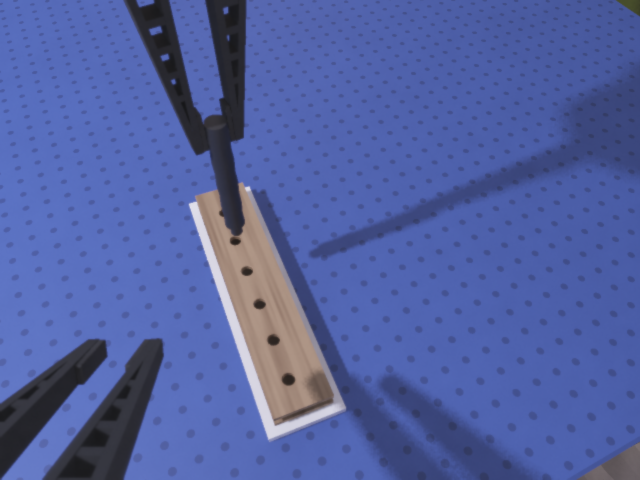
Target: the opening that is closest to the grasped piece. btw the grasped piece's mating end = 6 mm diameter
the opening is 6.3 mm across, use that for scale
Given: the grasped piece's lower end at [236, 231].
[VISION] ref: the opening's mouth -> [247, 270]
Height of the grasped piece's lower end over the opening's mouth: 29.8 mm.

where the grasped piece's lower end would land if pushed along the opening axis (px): [243, 264]
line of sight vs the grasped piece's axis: 38°
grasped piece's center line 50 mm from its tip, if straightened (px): [222, 159]
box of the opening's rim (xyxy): [241, 265, 253, 275]
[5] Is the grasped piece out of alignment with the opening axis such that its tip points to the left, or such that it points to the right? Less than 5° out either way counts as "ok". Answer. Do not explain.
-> ok
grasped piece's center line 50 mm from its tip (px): [222, 159]
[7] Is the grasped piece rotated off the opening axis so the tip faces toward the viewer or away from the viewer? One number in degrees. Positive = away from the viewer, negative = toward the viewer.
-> 0
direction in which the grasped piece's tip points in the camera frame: [-0.01, 0.58, 0.81]
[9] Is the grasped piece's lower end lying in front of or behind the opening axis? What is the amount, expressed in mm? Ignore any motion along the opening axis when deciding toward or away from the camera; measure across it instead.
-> behind, 4.4 mm
